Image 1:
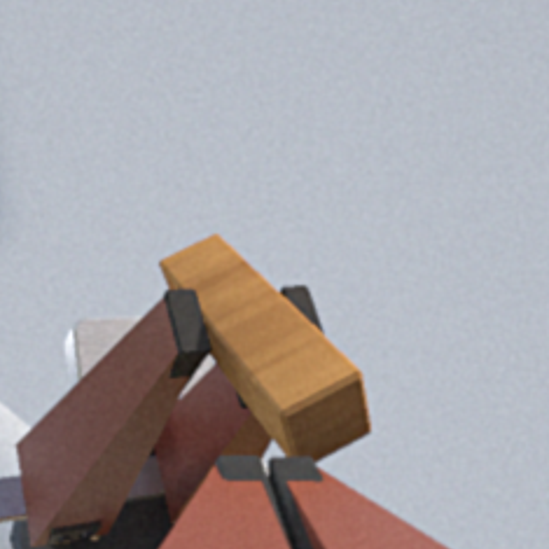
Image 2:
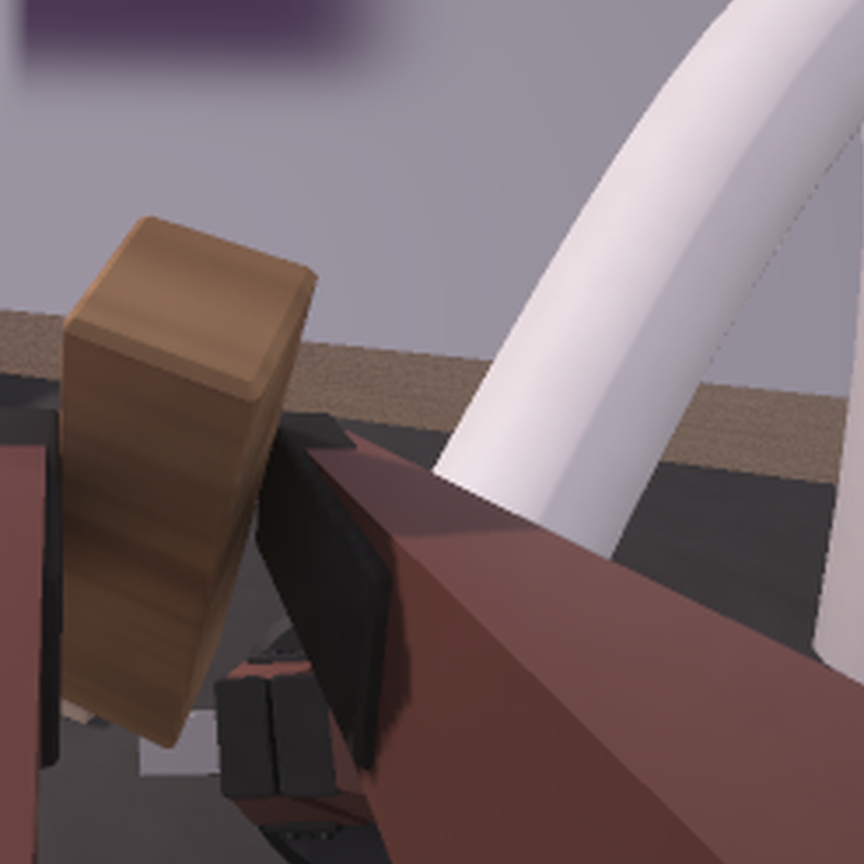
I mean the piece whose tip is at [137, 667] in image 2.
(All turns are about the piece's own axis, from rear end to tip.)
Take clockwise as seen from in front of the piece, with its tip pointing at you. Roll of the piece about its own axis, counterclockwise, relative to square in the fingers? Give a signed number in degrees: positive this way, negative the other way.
27
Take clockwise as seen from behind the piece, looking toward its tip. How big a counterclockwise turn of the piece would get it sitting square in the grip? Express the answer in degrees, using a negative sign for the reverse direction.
27
